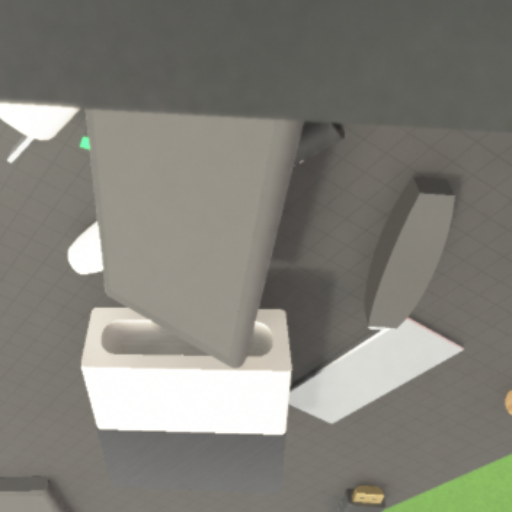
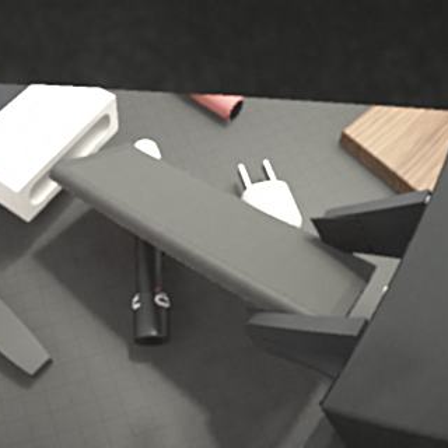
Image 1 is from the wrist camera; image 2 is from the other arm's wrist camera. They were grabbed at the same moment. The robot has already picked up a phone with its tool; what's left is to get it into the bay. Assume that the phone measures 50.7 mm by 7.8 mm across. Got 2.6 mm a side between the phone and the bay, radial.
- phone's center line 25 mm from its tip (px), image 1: (175, 277)
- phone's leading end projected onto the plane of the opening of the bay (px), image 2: (77, 152)
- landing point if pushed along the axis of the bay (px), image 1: (174, 337)
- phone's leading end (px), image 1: (173, 320)
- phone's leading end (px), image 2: (93, 160)

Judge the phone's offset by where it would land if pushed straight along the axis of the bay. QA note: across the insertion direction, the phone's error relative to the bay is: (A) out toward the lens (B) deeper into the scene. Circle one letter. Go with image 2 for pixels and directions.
B

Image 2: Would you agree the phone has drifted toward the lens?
No
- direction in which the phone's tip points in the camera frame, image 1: [-0.02, 0.72, 0.70]
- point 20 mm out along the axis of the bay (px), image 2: (108, 177)

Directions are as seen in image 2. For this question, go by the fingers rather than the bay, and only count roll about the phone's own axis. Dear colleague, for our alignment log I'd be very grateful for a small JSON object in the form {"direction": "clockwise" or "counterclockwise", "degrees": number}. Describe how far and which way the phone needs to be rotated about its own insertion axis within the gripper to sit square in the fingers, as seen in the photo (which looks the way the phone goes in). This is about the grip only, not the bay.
{"direction": "counterclockwise", "degrees": 28}

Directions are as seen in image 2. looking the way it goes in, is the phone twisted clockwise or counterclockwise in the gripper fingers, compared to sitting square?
clockwise
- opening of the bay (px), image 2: (72, 157)

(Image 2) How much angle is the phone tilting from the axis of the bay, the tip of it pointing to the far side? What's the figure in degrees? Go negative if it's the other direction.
+9

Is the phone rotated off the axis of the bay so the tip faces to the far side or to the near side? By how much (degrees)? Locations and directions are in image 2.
9 degrees to the far side
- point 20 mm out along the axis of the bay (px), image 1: (182, 297)

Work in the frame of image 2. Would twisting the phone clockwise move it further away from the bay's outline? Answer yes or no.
Yes
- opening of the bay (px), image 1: (185, 337)

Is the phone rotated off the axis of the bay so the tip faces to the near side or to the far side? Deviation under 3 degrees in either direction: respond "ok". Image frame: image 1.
far side

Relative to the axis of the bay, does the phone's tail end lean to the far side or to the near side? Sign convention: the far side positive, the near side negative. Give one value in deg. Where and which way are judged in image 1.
-8
